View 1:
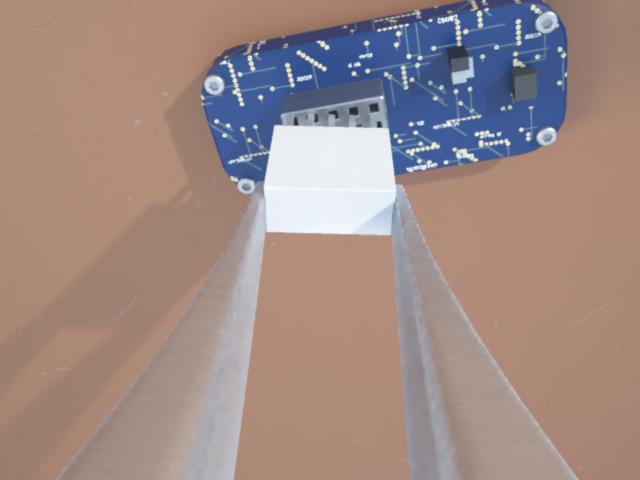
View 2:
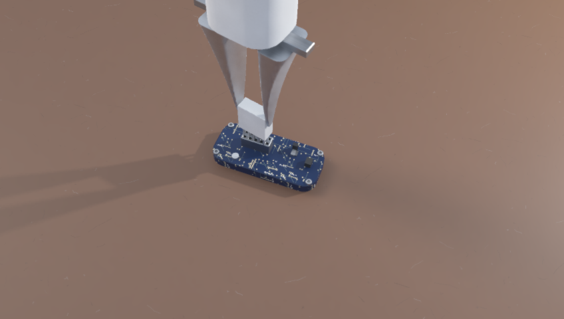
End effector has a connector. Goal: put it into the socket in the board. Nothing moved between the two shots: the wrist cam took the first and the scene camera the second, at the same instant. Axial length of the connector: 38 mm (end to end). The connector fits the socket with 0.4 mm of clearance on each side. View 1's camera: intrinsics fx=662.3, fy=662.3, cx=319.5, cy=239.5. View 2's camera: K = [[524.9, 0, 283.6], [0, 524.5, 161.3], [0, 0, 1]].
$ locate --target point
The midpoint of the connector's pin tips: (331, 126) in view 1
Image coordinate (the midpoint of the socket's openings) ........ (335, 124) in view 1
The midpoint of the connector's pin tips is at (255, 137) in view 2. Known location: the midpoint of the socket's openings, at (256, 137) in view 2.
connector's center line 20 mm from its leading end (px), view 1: (330, 167)
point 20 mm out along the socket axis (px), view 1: (334, 165)
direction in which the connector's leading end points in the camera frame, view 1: [0.03, -0.60, 0.80]
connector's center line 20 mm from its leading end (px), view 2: (255, 122)
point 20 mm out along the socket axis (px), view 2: (256, 122)
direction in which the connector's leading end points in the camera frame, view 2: [-0.03, 0.56, 0.83]
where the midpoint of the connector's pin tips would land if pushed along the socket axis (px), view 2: (255, 137)
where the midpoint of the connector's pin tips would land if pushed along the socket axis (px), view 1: (331, 126)
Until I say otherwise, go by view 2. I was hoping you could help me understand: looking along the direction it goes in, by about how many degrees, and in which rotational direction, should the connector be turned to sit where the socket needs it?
13° counterclockwise
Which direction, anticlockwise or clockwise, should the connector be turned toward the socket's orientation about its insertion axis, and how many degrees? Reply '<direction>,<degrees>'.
anticlockwise,13
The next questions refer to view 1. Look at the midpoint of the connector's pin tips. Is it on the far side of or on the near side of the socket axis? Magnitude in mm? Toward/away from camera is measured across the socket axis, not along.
0 mm
